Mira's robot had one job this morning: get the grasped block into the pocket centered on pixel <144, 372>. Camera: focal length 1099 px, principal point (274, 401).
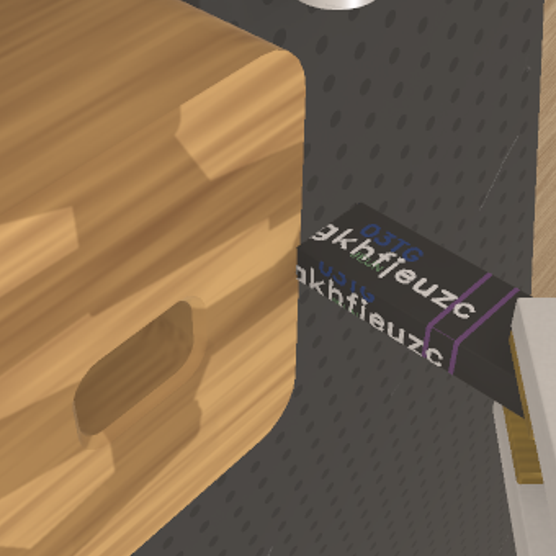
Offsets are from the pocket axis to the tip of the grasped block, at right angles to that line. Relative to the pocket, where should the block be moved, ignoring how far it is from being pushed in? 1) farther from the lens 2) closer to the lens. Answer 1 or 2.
2
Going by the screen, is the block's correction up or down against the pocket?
The correction is down on the screen.
